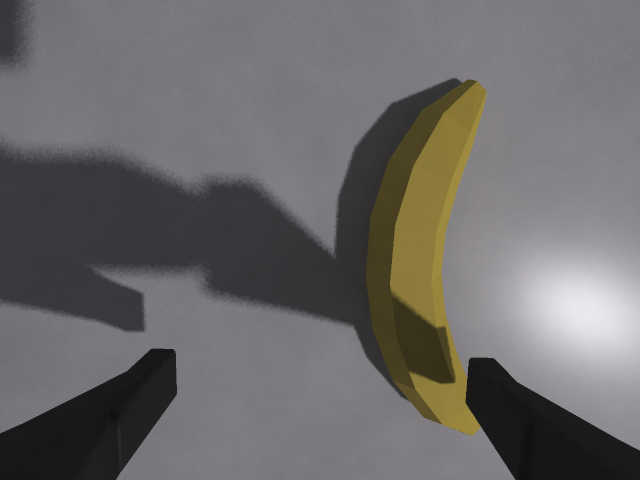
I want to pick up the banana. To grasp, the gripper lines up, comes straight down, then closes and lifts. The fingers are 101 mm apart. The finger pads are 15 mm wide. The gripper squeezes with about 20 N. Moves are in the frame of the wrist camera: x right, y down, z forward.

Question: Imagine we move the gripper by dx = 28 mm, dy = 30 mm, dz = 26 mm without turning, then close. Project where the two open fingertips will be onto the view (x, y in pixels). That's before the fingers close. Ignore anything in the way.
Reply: [267, 421] and [511, 429]

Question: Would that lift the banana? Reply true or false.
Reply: false

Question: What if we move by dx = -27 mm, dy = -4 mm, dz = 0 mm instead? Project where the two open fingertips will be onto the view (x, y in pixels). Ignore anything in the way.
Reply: [99, 360] and [388, 369]

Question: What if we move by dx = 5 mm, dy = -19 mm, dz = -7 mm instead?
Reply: [184, 321] and [489, 330]
